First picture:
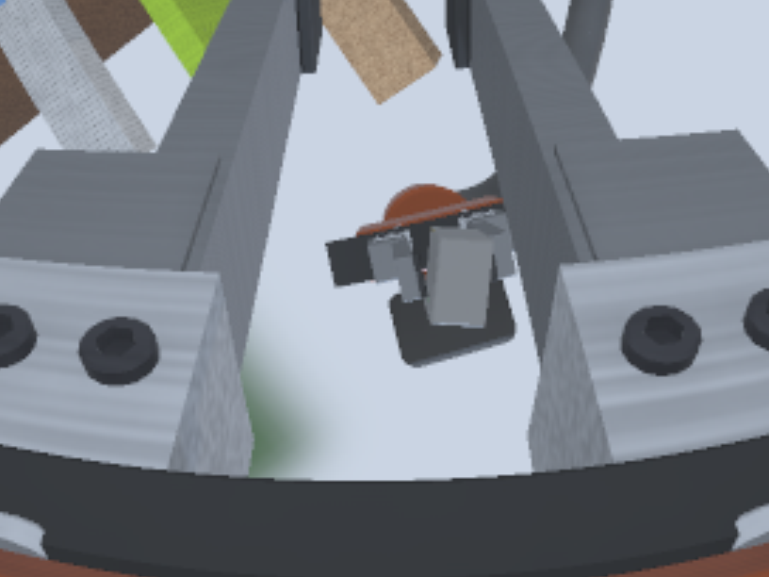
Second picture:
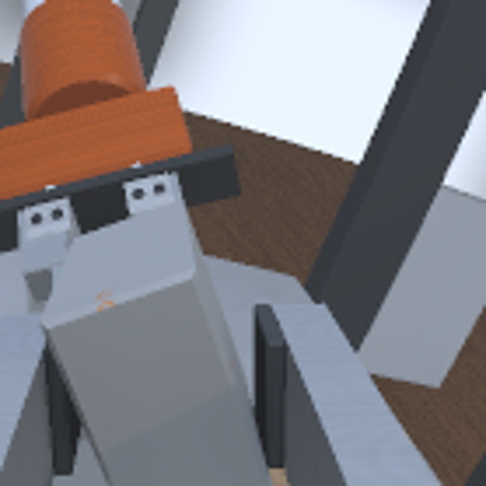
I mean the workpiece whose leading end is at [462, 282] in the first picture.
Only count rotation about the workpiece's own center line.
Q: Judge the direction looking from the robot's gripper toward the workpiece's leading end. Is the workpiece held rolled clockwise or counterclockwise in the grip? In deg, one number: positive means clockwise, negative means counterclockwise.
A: -18
